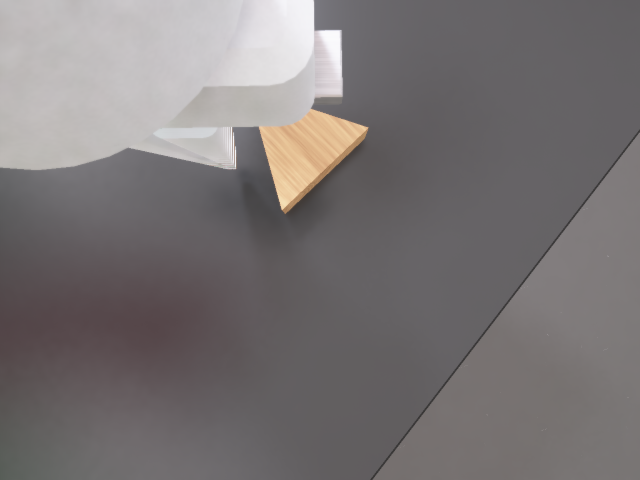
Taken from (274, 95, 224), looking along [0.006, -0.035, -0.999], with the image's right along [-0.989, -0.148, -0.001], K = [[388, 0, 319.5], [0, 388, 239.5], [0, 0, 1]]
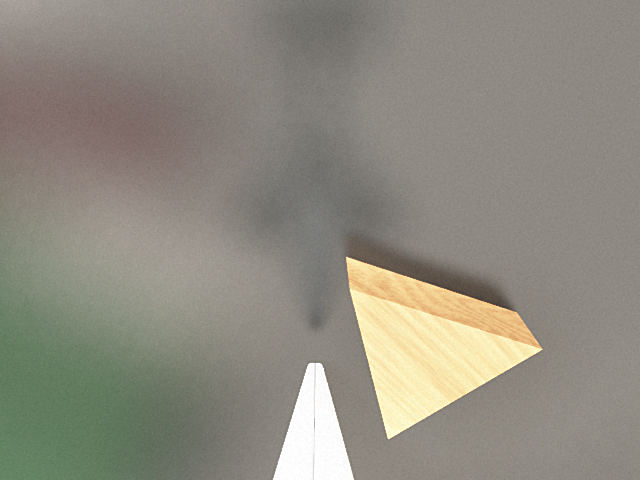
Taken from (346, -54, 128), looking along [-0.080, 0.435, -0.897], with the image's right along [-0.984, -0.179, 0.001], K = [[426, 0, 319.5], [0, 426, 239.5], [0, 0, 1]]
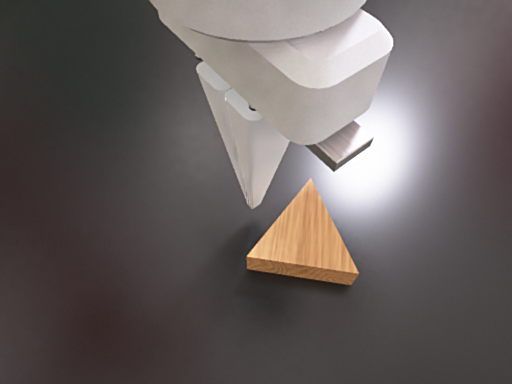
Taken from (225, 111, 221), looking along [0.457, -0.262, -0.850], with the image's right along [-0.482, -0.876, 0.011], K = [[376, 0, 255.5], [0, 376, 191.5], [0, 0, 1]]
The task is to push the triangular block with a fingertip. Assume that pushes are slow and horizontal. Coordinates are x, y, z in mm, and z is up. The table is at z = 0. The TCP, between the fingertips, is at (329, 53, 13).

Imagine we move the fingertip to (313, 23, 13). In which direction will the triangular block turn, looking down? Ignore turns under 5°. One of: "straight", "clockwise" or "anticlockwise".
clockwise

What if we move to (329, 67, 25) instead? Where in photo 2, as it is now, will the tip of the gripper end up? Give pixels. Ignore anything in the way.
(307, 426)
